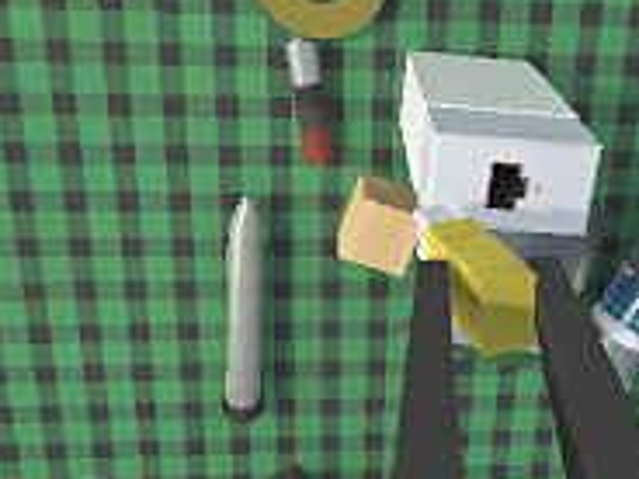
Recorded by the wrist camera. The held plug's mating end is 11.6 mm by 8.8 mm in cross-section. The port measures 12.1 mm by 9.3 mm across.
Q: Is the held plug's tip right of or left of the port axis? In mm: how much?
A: 20.3 mm left
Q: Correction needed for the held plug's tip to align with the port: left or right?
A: right
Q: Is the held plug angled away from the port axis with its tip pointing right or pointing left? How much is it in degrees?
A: 14 degrees left
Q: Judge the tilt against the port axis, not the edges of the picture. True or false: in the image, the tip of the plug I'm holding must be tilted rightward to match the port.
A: True
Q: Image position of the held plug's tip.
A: [429, 228]
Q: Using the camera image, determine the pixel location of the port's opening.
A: [503, 186]
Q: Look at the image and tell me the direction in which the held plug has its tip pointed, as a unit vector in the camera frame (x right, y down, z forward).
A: [-0.33, -0.25, 0.91]
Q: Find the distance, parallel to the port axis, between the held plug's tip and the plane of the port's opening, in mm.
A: 11.9 mm
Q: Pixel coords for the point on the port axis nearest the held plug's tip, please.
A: [512, 205]
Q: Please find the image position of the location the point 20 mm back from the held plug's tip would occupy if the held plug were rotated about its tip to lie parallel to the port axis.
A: [437, 269]
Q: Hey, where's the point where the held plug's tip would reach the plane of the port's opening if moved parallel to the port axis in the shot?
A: [424, 208]
